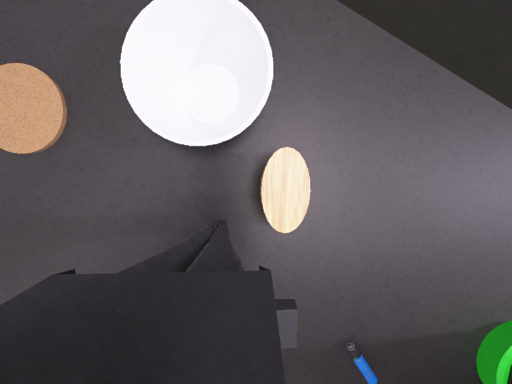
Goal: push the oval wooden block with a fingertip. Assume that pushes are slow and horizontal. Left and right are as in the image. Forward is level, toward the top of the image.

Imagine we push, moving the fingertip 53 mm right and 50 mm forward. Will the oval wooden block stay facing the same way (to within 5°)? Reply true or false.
false
